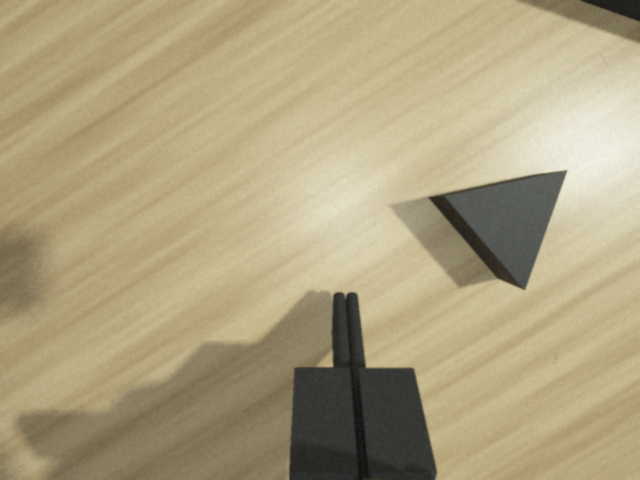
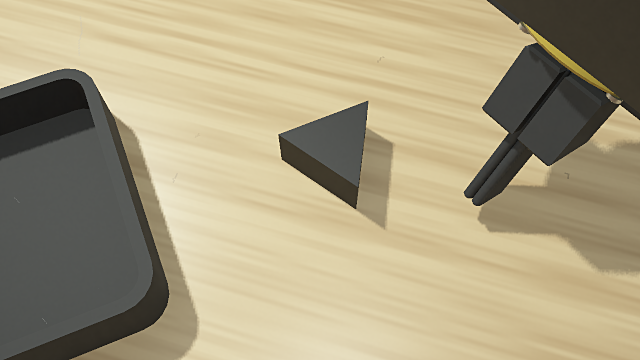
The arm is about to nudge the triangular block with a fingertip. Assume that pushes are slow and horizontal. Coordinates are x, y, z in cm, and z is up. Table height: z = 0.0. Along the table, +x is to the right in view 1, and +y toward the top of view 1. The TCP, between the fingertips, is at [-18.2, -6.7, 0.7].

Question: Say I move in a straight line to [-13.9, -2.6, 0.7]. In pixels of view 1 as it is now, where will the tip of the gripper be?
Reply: [472, 190]

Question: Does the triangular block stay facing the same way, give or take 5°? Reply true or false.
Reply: false
